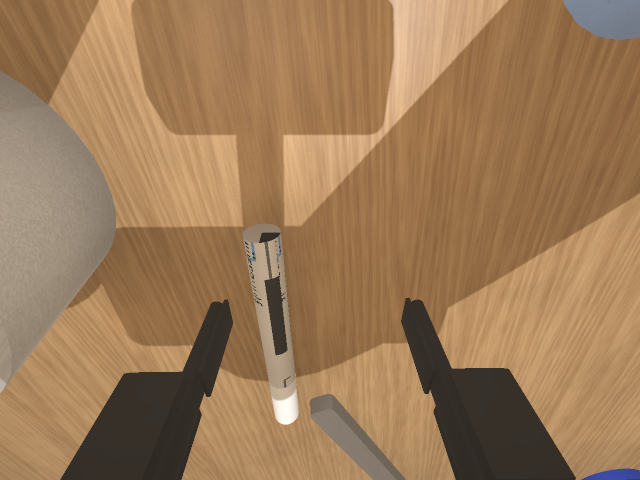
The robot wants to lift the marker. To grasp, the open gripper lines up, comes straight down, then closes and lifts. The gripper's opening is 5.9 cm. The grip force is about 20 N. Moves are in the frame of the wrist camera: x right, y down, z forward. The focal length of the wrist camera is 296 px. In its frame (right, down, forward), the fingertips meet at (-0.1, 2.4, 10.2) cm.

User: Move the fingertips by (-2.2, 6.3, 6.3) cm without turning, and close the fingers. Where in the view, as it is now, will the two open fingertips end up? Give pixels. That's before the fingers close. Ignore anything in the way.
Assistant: (225, 397) and (331, 395)

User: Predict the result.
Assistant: The fingers miss it, and close on air.

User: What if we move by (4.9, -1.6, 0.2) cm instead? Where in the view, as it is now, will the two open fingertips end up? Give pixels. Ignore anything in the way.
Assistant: (372, 262) and (541, 261)
